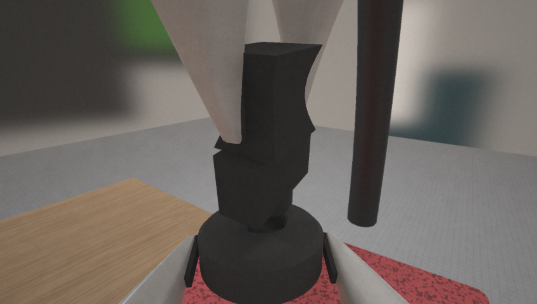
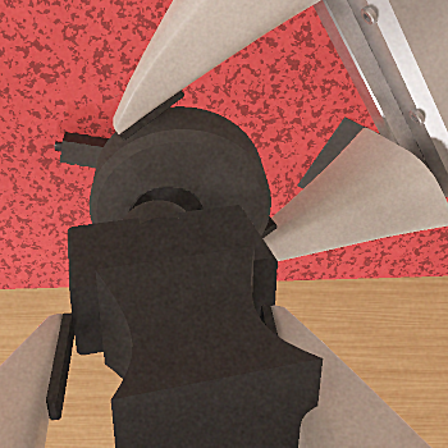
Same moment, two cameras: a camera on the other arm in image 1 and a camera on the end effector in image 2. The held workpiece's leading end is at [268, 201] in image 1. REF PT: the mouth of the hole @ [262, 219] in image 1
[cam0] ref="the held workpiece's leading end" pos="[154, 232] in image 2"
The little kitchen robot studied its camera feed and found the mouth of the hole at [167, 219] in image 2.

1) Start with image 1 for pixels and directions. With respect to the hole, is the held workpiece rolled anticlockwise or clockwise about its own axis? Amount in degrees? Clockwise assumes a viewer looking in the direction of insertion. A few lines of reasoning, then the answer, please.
Across its tip, its midline runs from [254, 196] to [284, 207]
Matched to the hole, that would run from [251, 202] to [286, 201]
So it's rolled about 32° clockwise
=> 32° clockwise

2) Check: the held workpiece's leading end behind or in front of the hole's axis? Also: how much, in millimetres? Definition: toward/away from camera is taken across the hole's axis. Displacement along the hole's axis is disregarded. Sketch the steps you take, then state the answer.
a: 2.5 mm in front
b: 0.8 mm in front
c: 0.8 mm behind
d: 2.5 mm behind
Image 1: tip at [268, 201], hole at [262, 219]
Image 2: tip at [154, 232], hole at [167, 219]
Let g be the gap along the axis, d the offset away from image 1's camera, and s the offset to the right in image 1
s ≈ 2.6 mm
In image 1 it looks 7.0 mm out along the axis: 0.87 g + 0.48 d - 0.01 s = 7.0
In image 2 it looks -3.5 mm across the axis (right is positive): -0.85 d - 0.53 s = -3.5
Solving: g = 6.7 mm, d = 2.5 mm
=> d

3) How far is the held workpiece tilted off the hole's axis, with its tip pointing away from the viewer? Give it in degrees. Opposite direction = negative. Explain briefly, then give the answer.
If it were straight, the held workpiece would be seen about 65° from end-on
It's seen about 52° from end-on
Its back end leans 65 - 52 = 13° toward the viewer, so its tip points away from the viewer
=> 13
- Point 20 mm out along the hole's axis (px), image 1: [262, 174]
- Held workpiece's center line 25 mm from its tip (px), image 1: [268, 149]
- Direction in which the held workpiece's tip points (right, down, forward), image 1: [0.00, 0.89, 0.46]
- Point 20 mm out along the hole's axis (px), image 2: [168, 269]
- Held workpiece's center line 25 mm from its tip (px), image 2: [174, 292]
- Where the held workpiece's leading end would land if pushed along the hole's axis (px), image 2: [155, 216]
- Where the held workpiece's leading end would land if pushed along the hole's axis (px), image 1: [268, 216]

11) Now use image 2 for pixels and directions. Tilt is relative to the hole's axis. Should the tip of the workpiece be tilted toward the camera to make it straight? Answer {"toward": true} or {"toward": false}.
{"toward": true}

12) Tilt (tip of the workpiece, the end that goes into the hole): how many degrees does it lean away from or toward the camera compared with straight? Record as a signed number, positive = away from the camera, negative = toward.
7°
